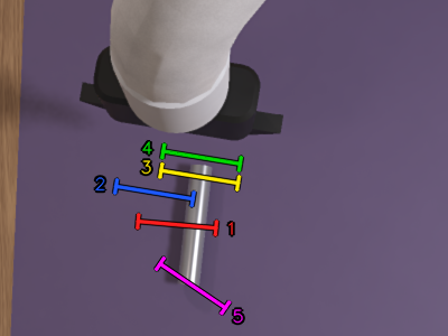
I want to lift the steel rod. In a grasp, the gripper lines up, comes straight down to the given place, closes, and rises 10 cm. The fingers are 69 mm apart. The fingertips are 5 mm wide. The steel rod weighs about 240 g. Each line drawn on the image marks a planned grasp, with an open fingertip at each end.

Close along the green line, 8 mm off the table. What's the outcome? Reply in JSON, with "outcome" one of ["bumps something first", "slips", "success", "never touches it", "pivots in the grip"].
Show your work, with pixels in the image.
Open fingertips: (163, 151) and (240, 163)
Way in: clear.
Between the pads: nothing. They close 6 mm to the side of it.
Answer: {"outcome": "never touches it"}
